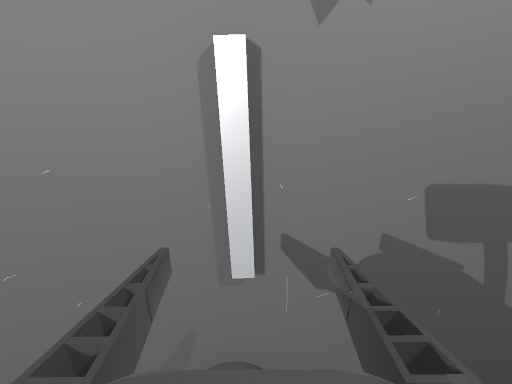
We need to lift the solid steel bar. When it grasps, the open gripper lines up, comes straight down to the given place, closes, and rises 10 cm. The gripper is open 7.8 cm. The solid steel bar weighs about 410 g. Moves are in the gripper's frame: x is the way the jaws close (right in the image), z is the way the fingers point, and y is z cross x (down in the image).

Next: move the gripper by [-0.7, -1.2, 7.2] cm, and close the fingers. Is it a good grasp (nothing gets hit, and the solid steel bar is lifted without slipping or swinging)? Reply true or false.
false

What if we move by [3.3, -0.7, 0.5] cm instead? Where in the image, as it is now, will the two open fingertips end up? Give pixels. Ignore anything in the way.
[237, 243] and [392, 243]

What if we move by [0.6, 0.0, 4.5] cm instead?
[199, 216] and [320, 217]
